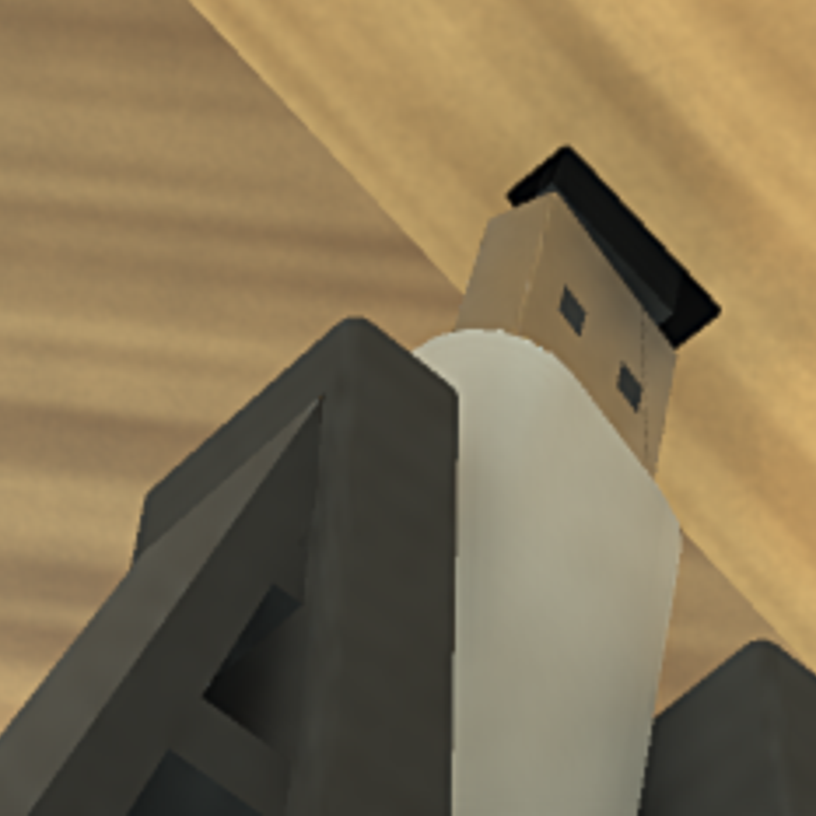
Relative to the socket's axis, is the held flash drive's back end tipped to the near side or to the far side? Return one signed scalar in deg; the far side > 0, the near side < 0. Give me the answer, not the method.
12.4
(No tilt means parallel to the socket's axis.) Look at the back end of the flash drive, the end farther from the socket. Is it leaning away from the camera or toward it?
Away
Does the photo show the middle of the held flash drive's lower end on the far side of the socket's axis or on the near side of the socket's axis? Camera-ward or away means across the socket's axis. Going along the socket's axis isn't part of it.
Far side
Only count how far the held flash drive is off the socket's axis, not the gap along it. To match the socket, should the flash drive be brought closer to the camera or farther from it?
Closer
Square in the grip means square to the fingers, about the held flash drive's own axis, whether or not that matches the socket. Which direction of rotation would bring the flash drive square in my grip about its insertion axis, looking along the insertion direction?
Counterclockwise
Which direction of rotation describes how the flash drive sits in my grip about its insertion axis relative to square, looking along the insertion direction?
Clockwise
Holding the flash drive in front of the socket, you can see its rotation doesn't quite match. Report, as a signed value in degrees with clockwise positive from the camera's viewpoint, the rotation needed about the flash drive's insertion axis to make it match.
-12.0 degrees
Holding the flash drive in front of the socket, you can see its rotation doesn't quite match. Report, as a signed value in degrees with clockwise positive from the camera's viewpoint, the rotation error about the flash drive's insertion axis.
+12.0 degrees
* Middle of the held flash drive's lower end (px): (583, 286)
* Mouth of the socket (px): (613, 253)
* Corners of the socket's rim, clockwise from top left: (502, 195), (567, 141), (725, 311), (658, 363)
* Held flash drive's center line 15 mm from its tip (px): (528, 507)
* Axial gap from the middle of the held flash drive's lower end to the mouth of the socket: 1.9 mm
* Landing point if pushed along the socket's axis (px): (589, 268)
